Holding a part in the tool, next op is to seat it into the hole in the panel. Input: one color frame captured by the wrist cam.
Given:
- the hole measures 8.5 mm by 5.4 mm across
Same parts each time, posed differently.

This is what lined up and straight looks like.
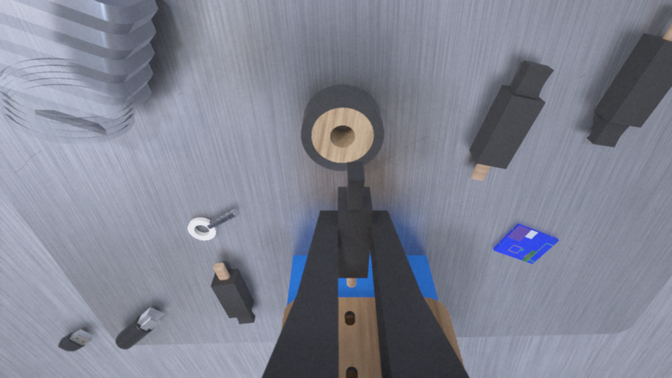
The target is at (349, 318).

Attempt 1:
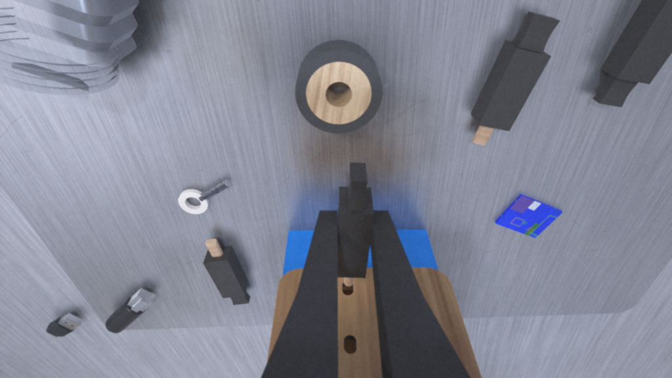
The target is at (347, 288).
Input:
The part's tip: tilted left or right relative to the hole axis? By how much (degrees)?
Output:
2° left
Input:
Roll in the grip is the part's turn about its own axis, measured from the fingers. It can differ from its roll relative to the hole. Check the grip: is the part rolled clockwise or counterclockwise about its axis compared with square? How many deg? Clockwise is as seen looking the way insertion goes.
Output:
0°
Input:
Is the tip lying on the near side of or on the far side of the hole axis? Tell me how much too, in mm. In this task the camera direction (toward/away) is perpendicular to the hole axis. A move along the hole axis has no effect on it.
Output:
3.4 mm to the near side

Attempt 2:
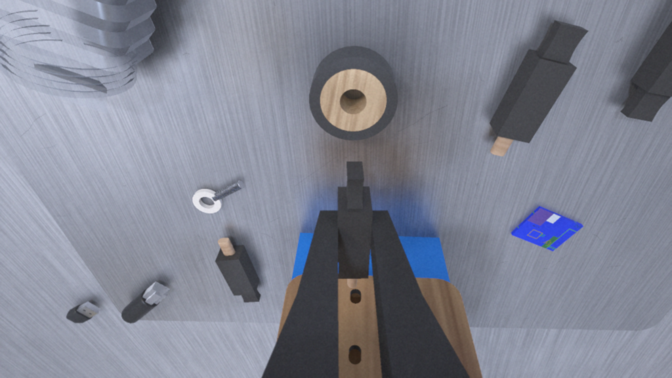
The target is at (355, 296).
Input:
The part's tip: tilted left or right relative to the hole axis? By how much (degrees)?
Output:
1° right
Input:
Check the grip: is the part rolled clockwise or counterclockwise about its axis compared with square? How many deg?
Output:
0°
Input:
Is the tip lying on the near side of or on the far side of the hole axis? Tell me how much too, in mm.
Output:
1.5 mm to the near side

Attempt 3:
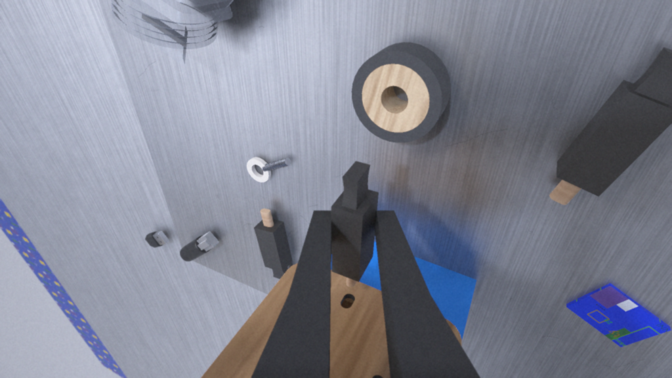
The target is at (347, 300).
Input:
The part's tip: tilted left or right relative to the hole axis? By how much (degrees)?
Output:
2° right
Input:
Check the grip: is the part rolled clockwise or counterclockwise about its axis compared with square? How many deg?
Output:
26° clockwise
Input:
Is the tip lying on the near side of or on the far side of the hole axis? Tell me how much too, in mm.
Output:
6.2 mm to the far side

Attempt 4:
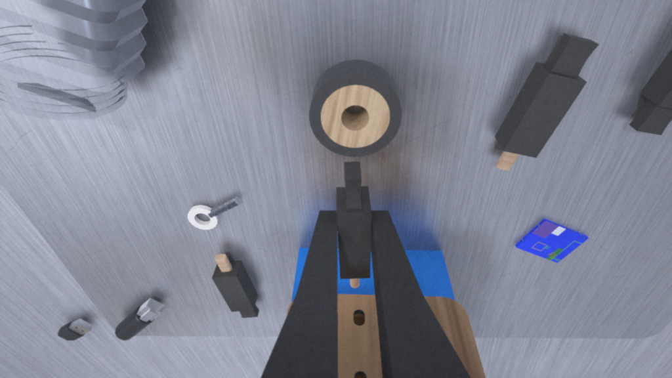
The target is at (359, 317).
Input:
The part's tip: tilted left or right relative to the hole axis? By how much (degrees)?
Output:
3° right
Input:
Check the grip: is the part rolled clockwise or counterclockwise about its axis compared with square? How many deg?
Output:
0°
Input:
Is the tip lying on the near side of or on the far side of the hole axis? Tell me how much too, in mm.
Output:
8.3 mm to the far side

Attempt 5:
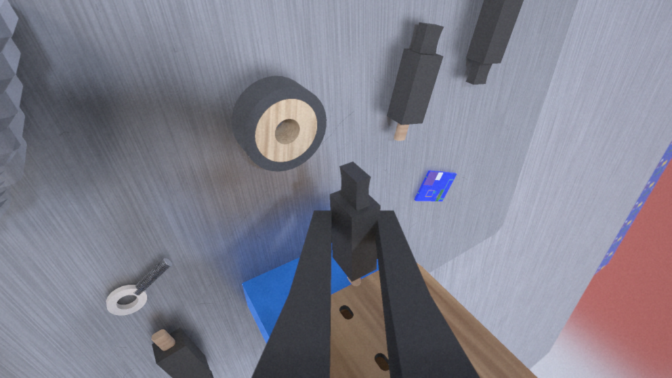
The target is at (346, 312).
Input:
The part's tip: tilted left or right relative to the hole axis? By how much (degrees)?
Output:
1° right
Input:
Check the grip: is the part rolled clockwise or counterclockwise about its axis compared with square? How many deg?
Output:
31° counterclockwise
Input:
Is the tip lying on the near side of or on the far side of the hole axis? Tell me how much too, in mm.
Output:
3.2 mm to the far side

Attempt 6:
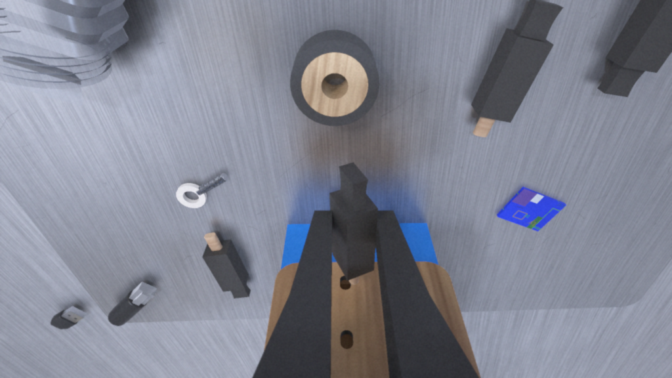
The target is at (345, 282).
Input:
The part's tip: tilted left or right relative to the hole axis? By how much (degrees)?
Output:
1° right
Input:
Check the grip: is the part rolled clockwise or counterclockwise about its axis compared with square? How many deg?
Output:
24° counterclockwise
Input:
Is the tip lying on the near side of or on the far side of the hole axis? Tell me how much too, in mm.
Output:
2.8 mm to the near side

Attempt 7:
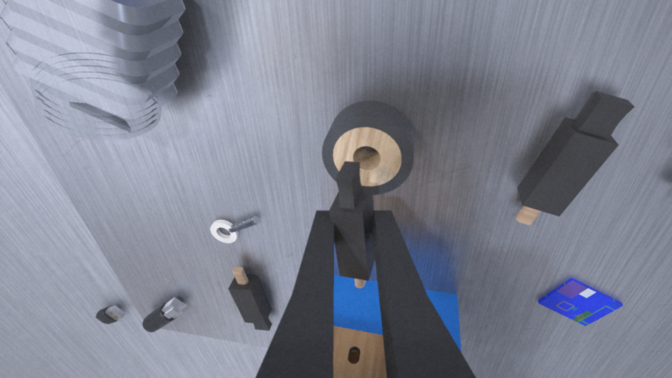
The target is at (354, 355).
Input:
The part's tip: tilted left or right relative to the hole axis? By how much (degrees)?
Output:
7° right
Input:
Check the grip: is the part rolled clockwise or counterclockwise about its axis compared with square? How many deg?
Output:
18° clockwise
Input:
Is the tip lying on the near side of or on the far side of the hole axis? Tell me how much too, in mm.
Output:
19.2 mm to the far side
